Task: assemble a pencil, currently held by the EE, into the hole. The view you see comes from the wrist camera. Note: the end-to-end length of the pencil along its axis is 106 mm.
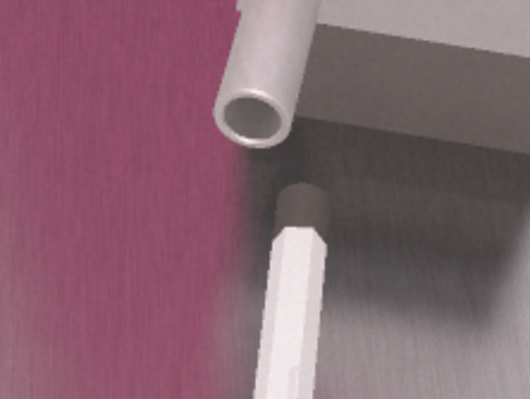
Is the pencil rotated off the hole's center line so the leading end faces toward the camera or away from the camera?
away

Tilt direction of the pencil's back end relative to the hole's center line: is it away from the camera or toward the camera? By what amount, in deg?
3° toward

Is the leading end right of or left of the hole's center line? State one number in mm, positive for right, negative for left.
+12.1

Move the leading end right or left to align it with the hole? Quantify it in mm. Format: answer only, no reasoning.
12.1 mm left

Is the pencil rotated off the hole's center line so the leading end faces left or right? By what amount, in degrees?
5° left

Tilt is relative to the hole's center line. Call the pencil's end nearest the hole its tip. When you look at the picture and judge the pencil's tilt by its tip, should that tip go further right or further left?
The tip should go further right.

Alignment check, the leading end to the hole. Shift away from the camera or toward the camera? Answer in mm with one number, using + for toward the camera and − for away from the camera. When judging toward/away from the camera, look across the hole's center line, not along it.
+6.3

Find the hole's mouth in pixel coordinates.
(251, 120)

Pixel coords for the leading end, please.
(304, 197)

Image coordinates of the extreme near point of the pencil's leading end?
(308, 183)

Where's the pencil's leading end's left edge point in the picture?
(284, 194)

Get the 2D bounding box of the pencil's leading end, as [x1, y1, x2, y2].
[284, 183, 324, 212]

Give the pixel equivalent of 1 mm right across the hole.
5.8

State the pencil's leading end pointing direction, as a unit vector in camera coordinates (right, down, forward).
[0.09, -0.85, 0.52]

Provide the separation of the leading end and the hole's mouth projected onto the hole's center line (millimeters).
8.3

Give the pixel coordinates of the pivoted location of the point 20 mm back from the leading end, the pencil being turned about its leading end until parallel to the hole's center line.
(283, 287)

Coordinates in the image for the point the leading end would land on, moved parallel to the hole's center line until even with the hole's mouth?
(312, 163)
